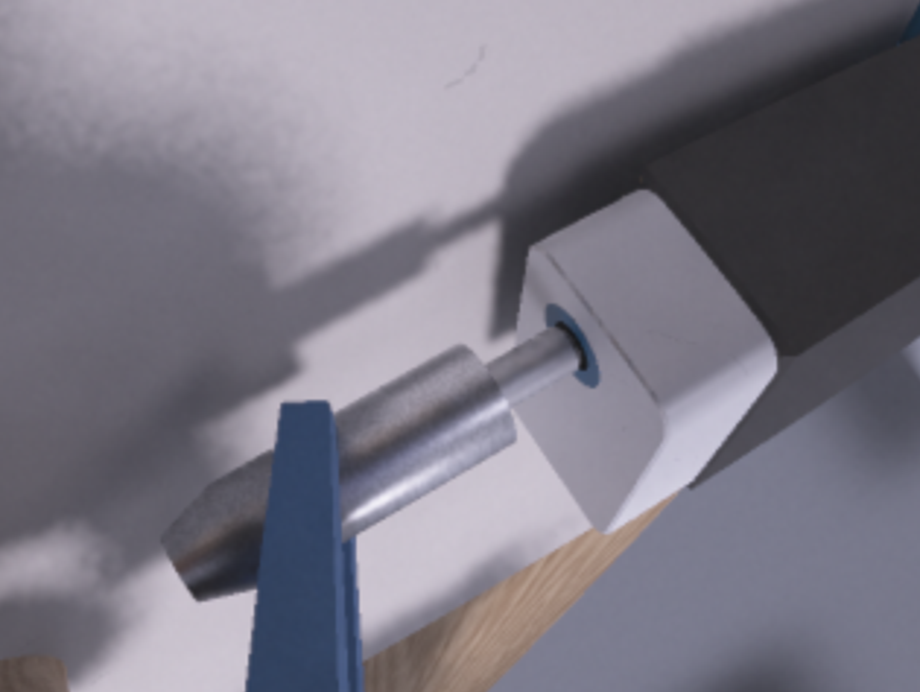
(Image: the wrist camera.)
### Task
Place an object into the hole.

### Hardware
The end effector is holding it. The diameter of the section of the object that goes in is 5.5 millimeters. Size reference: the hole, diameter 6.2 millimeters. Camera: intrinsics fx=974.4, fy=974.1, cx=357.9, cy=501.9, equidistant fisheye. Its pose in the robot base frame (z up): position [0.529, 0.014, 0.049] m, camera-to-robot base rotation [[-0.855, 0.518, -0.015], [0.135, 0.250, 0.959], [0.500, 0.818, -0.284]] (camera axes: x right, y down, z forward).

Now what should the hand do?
It's lined up and straight, so push it straight in.
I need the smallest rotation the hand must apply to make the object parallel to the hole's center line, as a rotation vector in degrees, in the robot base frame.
[0, 0, 0]
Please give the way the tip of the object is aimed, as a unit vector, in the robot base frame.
[-1.00, 0.07, 0.00]
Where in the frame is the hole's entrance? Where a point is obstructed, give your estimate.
(571, 345)
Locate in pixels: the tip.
(569, 345)
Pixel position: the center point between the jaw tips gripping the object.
(321, 443)
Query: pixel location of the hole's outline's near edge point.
(580, 341)
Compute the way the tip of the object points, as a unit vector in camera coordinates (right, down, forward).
[0.86, -0.50, 0.08]
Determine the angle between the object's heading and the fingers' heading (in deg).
59°
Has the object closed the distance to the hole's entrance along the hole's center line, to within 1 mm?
yes
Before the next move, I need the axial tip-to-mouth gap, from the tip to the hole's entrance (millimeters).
0.2 mm
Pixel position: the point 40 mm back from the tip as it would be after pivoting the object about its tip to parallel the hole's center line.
(246, 531)
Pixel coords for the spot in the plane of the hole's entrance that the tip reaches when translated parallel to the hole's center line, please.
(571, 344)
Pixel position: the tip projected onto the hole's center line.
(570, 346)
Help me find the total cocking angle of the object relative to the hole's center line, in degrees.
0°
